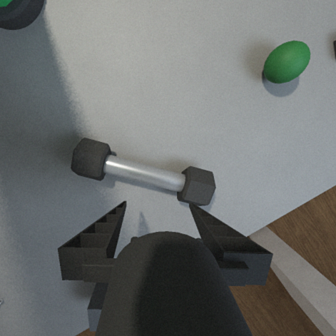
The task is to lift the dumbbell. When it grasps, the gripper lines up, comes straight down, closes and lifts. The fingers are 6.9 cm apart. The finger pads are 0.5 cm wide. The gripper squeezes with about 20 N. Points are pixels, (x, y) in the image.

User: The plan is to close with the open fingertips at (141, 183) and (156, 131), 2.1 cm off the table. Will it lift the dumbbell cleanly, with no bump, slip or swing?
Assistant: Yes.
